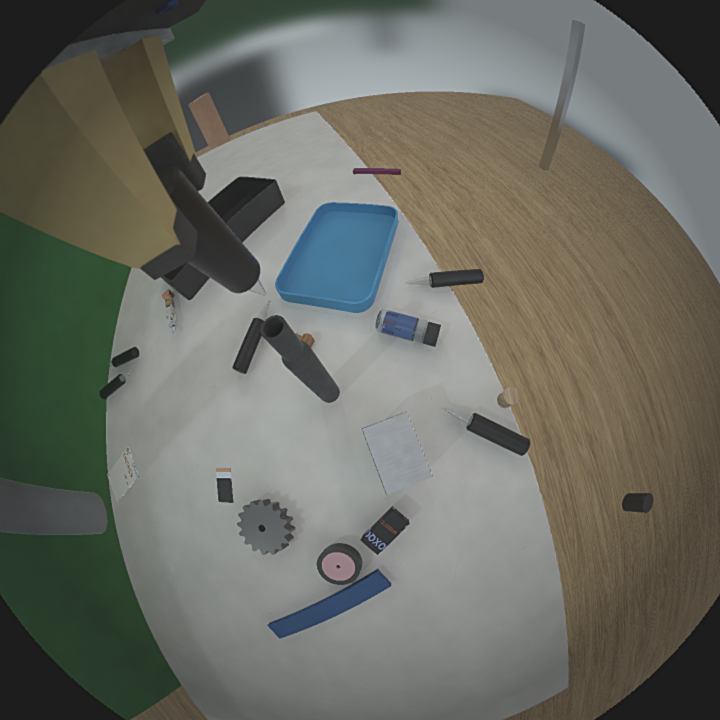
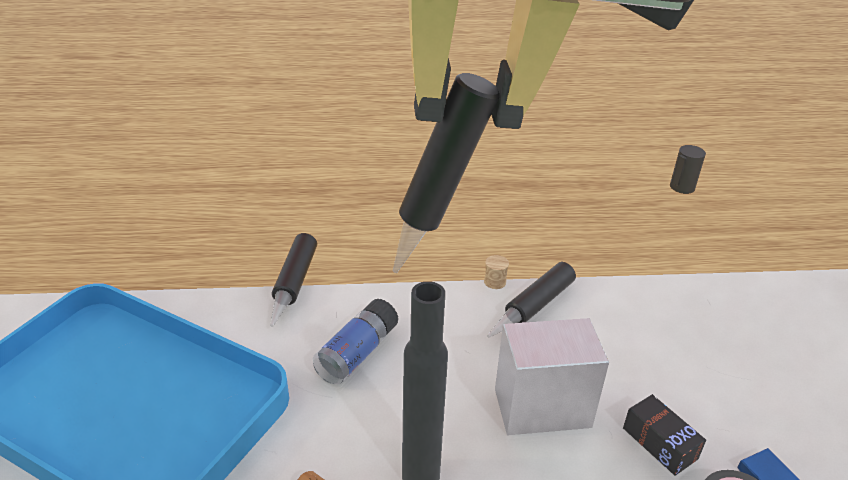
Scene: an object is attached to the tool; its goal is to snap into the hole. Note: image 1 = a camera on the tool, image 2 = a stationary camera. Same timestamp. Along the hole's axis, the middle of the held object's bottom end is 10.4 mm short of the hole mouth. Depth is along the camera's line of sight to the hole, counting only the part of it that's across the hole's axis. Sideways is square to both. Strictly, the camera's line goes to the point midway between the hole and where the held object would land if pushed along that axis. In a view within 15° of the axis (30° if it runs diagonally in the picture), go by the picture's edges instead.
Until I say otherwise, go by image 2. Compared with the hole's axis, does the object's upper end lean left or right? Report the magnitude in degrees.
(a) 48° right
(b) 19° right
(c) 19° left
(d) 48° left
b

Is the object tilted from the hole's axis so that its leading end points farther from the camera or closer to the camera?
closer

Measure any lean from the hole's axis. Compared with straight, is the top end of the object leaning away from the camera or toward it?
Away

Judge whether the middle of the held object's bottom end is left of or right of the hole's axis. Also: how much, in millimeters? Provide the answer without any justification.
13.7 mm left

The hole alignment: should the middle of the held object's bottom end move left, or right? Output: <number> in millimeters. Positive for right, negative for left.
13.7
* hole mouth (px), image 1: [273, 327]
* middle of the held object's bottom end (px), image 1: [264, 293]
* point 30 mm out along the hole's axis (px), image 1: [245, 292]
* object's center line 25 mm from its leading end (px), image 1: [244, 276]
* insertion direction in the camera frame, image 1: [0.12, 0.37, 0.92]
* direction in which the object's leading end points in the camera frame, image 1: [0.00, 0.06, 1.00]
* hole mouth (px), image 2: [428, 292]
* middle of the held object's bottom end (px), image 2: [395, 271]
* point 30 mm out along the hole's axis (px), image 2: [430, 233]
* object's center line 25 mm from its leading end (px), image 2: [416, 222]
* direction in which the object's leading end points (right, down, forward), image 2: [-0.36, 0.77, 0.53]
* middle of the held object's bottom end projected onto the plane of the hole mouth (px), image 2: [394, 291]
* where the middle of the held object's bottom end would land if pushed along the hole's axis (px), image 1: [272, 305]
